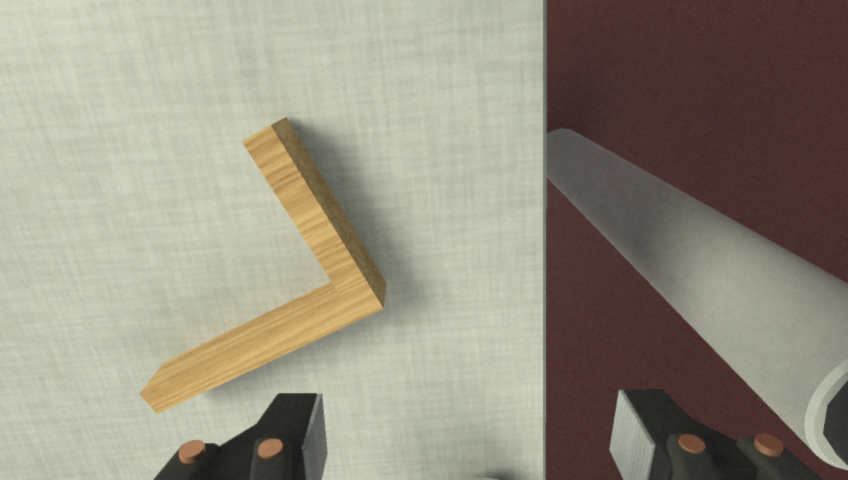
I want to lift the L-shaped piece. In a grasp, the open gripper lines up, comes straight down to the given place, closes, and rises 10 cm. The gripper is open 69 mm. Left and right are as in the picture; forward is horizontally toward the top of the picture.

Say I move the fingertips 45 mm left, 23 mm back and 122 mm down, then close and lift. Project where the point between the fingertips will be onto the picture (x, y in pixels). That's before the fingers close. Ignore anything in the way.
(349, 284)

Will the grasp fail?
No.
